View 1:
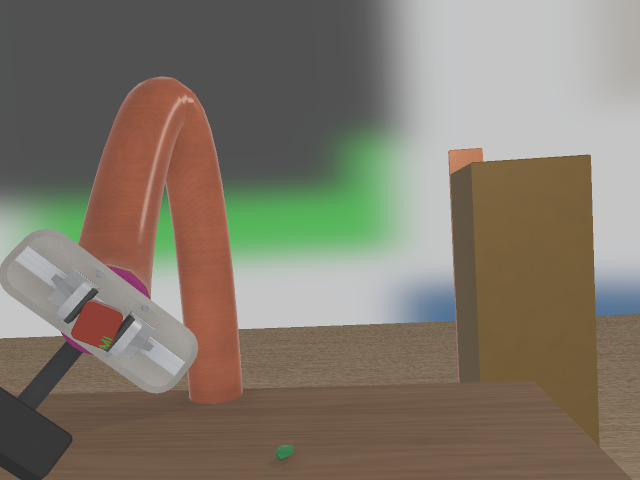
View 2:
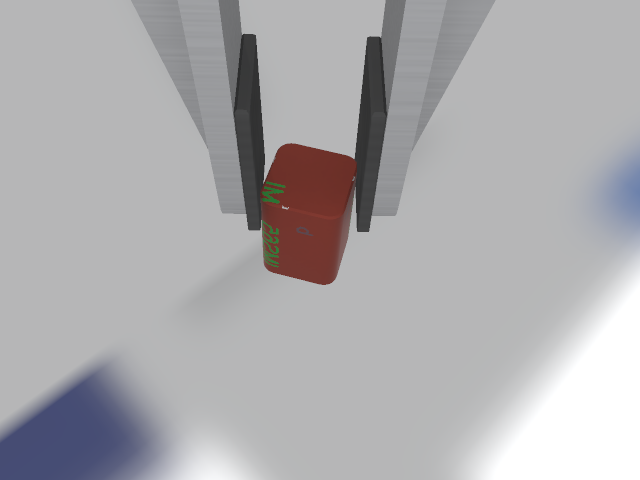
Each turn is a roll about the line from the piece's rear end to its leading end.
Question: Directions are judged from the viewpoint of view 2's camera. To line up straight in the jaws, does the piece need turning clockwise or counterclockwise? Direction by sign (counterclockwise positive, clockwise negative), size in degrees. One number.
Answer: 15
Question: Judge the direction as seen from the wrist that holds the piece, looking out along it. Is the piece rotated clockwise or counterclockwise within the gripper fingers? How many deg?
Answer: clockwise, 15°
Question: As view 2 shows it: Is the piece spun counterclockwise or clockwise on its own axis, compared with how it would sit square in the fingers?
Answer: clockwise
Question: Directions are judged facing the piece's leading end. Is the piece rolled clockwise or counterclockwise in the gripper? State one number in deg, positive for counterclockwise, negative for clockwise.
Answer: 15
